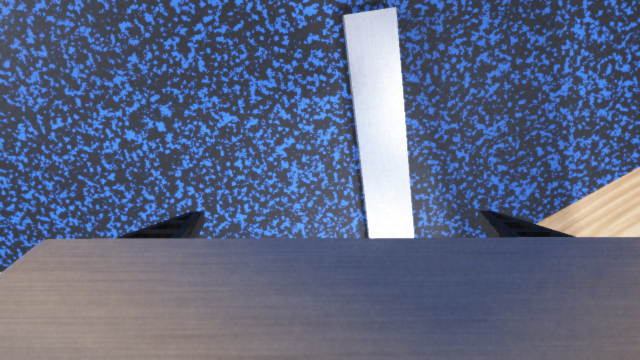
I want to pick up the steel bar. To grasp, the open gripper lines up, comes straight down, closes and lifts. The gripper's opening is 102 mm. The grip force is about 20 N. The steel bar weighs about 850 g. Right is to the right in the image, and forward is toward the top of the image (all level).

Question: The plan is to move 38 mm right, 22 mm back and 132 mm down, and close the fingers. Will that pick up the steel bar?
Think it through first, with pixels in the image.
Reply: Open fingertips: (310, 164) and (460, 164)
Their height above the table: 20 mm
Way in: clear.
Between the pads: nothing. They close 2 mm short of it.
Answer: No
